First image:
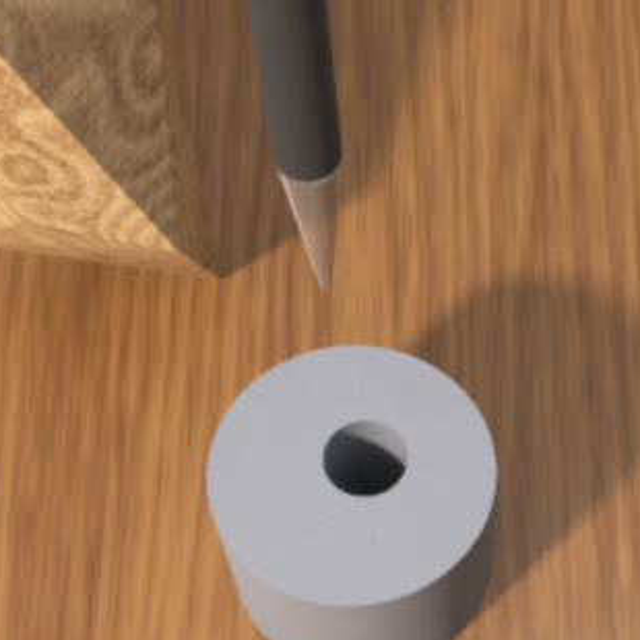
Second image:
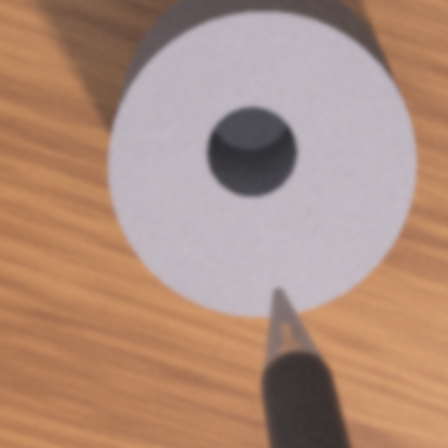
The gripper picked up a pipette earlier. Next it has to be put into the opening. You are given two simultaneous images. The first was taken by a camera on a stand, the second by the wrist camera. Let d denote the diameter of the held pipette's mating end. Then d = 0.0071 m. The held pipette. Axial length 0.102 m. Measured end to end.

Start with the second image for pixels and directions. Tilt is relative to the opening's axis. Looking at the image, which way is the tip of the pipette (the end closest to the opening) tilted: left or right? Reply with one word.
left

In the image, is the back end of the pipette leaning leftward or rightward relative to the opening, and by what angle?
Rightward, 2.4°

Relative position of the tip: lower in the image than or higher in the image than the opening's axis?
Lower

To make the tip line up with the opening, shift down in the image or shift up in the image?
Up
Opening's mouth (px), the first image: [365, 458]
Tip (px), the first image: [325, 285]
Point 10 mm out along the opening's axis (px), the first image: [361, 427]
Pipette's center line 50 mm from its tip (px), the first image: [289, 16]
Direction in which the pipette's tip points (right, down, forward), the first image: [-0.03, 0.33, 0.94]
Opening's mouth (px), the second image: [252, 152]
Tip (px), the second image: [278, 293]
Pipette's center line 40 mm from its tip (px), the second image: [307, 433]
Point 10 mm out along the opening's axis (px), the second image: [253, 171]
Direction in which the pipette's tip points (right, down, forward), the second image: [-0.04, -0.47, 0.88]
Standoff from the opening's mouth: 53.1 mm
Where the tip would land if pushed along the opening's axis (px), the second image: [268, 170]
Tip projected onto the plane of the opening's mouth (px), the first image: [353, 476]
